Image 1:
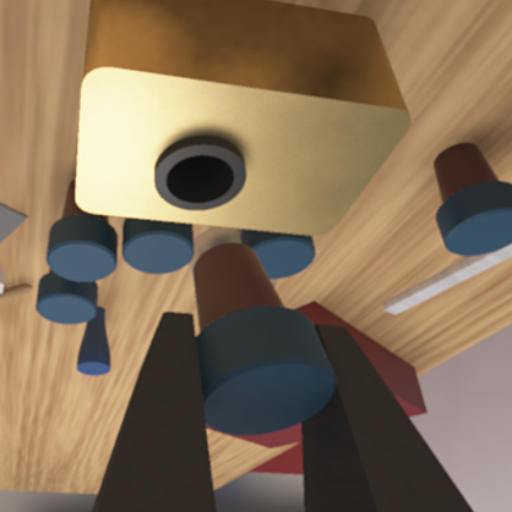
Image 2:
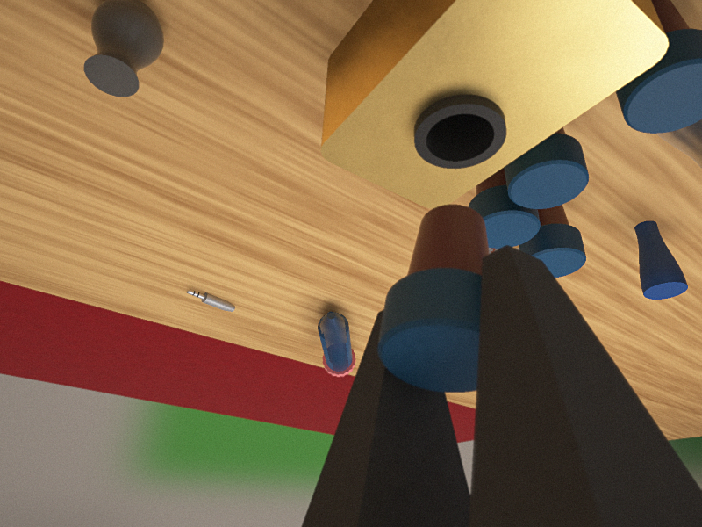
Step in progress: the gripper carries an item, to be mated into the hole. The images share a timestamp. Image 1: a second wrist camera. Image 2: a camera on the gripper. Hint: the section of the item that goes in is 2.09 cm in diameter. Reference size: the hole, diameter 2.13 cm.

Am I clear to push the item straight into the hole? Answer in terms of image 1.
Not yet. Tilt the item's tail end 8° to the left and 11° further from the camera, pivoting on its tip. Move the item 5.2 mm to the left and 8.0 mm further from the camera. Then guide it straight in.
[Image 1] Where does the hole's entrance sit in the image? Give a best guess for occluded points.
[199, 180]
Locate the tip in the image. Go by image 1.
[225, 267]
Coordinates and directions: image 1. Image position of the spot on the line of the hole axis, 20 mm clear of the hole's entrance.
[203, 231]
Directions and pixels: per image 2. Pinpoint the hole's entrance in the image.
[459, 138]
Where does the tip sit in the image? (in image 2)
[452, 228]
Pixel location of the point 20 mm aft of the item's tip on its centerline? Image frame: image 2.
[448, 286]
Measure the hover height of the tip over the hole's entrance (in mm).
39.0
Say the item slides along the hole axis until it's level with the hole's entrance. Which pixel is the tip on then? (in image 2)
[443, 121]
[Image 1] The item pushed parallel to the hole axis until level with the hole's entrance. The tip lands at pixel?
[215, 159]
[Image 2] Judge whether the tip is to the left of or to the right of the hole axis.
left
